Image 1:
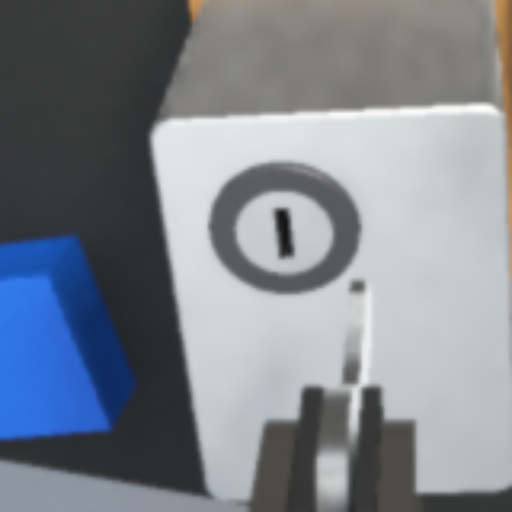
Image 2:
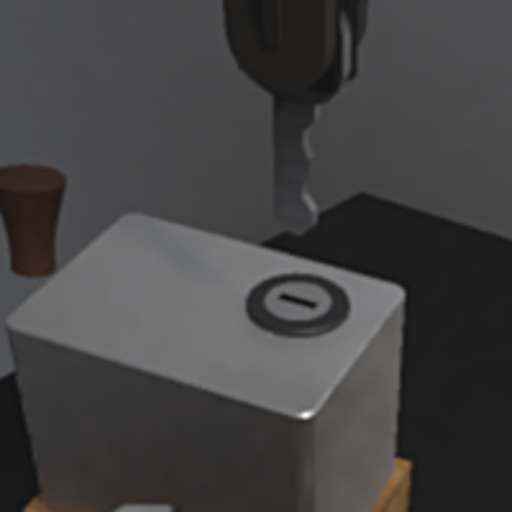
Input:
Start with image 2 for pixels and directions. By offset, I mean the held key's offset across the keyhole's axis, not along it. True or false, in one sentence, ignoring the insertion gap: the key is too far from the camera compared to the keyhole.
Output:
False, it is not too far from the camera.

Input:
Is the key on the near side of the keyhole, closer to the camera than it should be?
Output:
Yes

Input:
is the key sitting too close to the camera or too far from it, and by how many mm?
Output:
too close to the camera, 15.4 mm
